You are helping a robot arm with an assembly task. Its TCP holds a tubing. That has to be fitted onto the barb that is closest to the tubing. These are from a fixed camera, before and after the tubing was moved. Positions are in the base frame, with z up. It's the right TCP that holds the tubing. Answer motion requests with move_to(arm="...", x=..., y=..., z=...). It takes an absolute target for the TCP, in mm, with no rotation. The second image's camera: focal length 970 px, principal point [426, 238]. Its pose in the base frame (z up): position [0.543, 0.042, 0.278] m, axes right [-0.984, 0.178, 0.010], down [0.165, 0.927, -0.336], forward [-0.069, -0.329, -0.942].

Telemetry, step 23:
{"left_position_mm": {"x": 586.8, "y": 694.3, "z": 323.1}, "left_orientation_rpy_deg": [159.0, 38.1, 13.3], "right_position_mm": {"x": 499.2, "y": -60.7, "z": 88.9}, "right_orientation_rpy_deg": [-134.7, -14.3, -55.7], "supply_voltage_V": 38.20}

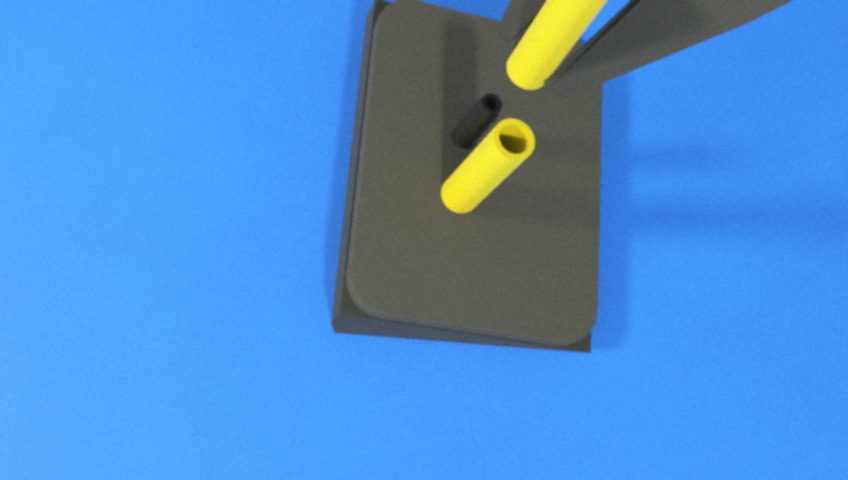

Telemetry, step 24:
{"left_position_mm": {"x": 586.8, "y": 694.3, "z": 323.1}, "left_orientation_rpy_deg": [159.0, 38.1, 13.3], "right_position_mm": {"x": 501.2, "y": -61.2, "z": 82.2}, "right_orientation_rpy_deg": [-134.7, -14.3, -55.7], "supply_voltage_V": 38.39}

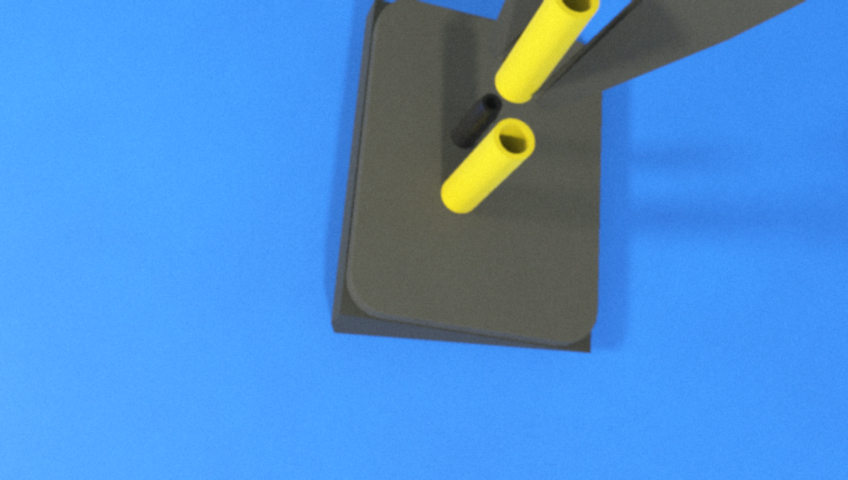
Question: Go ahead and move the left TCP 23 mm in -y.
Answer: move_to(arm="left", x=586.8, y=671.3, z=323.1)

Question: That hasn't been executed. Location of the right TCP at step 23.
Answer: {"x": 499.2, "y": -60.7, "z": 88.9}

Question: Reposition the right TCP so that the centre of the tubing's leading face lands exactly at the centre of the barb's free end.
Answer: move_to(arm="right", x=505.6, y=-62.4, z=72.2)

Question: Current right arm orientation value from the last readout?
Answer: [-134.7, -14.3, -55.7]
